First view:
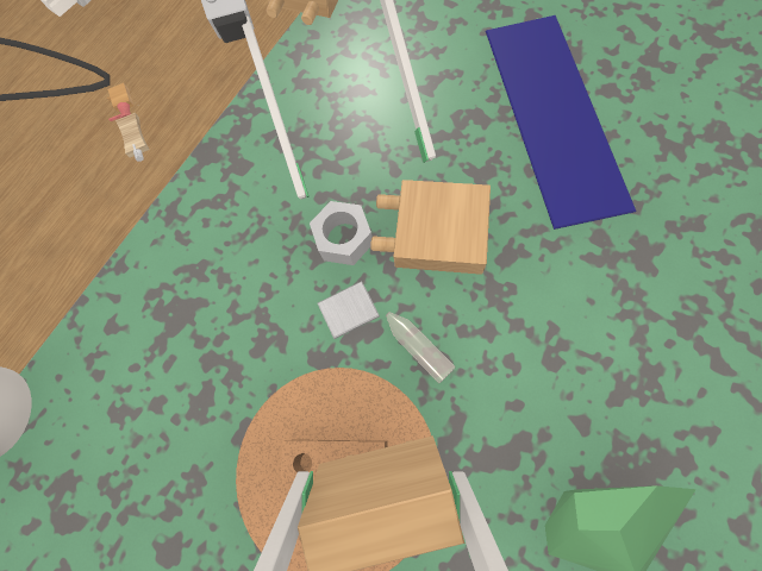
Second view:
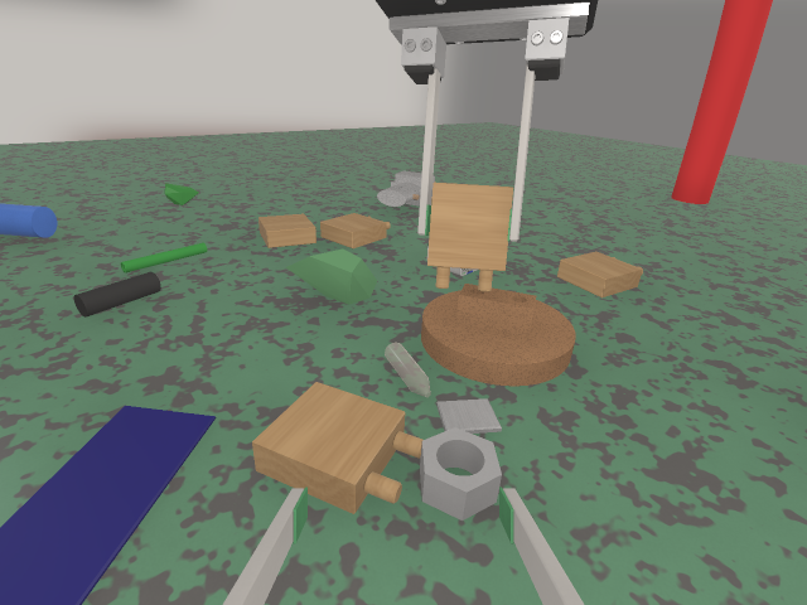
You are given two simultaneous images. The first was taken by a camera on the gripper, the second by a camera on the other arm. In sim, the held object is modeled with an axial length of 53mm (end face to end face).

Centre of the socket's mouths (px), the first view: (332, 464)
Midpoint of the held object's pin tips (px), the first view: (381, 456)
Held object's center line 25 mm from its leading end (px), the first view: (381, 486)
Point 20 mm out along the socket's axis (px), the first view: (321, 468)
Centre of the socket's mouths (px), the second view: (498, 295)
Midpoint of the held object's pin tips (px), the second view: (463, 289)
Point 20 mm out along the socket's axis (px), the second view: (503, 259)
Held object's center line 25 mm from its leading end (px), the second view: (467, 241)
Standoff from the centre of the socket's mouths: 1.1 mm
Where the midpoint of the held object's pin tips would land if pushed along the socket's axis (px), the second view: (463, 291)
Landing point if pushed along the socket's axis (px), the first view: (381, 456)
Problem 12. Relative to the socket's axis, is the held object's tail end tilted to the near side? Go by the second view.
No
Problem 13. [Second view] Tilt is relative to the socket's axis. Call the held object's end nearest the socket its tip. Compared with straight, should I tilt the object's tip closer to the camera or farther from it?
Farther from the camera.
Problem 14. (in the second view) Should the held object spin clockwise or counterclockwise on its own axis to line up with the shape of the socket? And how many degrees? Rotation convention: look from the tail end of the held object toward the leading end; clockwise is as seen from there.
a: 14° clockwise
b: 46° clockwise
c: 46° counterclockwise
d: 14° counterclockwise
a
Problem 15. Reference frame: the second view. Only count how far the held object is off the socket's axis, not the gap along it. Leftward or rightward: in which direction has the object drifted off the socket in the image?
Leftward
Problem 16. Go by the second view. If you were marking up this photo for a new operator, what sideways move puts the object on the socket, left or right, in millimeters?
Right, 18.1 mm
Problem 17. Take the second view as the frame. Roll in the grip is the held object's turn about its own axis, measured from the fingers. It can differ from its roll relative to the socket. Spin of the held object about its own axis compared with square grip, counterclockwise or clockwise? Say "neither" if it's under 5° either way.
Counterclockwise
